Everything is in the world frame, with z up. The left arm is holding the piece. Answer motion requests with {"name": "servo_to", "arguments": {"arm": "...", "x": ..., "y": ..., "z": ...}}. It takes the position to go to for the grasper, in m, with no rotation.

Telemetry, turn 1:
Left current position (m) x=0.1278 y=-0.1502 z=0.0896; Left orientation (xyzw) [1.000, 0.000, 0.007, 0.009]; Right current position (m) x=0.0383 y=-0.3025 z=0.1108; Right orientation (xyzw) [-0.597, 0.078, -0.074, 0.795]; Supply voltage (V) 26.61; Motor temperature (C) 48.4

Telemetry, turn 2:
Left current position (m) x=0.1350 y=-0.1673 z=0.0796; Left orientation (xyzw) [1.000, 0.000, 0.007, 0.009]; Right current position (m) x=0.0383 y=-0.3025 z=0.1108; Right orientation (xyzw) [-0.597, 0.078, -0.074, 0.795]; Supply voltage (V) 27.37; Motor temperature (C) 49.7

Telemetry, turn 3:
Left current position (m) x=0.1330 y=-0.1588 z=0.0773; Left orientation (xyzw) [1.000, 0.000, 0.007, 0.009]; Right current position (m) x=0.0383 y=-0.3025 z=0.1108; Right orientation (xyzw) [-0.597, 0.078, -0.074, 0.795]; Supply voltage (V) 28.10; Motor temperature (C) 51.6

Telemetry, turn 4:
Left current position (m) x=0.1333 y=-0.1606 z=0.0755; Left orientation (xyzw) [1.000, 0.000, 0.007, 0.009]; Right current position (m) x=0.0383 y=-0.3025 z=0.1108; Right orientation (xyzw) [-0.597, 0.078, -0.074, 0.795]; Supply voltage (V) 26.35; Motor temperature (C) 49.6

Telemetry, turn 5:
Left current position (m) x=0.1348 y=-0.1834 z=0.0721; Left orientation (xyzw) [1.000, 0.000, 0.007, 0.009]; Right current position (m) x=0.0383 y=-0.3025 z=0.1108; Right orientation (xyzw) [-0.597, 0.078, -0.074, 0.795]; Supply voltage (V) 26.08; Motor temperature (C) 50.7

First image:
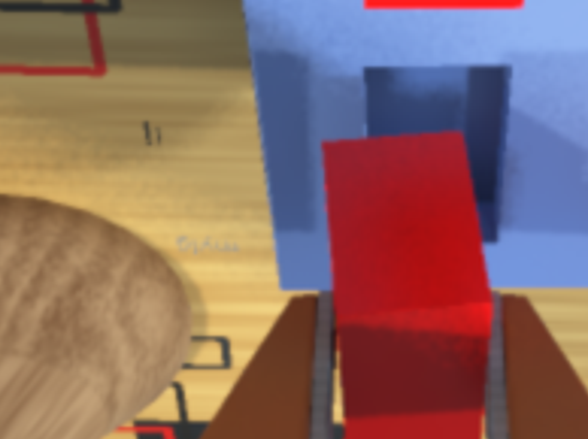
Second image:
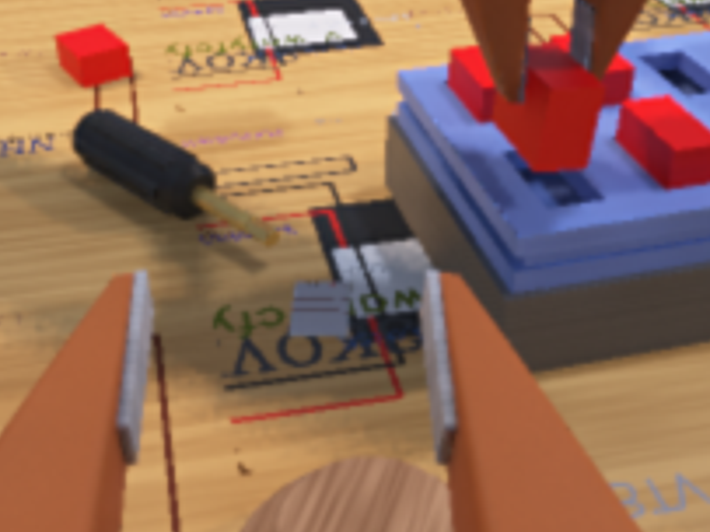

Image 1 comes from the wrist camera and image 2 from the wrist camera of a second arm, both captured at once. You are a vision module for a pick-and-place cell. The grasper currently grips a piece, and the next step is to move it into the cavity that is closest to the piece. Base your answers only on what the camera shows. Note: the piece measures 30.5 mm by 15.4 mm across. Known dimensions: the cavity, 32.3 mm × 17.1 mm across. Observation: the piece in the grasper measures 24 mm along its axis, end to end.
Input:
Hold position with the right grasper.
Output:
{"name": "servo_to", "arguments": {"arm": "right", "x": 0.0383, "y": -0.3025, "z": 0.1108}}
